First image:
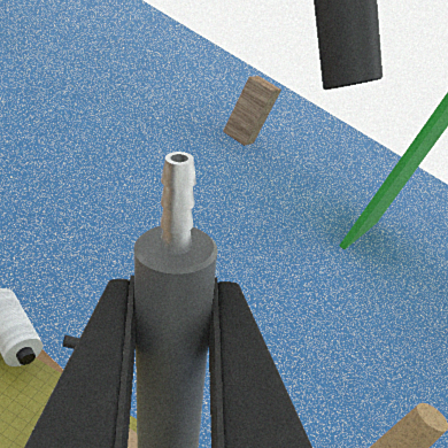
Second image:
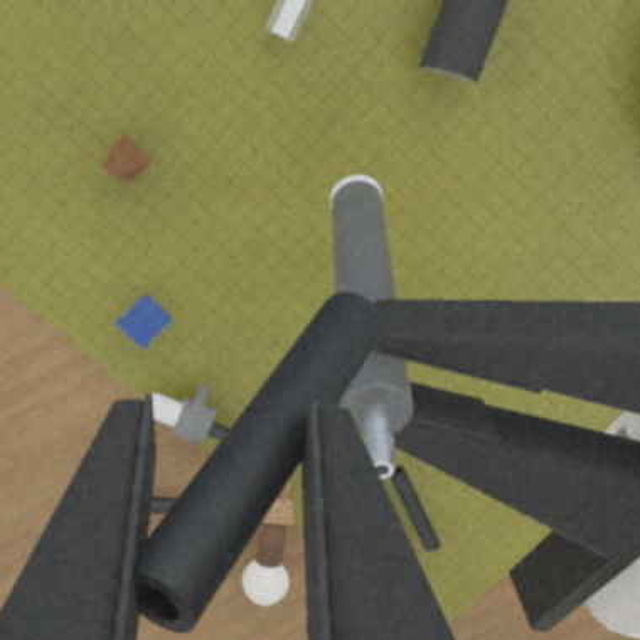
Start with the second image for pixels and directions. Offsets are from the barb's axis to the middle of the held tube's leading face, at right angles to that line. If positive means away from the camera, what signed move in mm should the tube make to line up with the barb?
+33.2 mm

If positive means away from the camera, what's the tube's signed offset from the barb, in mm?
-33.2 mm

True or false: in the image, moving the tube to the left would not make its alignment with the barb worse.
False

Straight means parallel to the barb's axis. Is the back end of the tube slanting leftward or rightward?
It slants leftward.
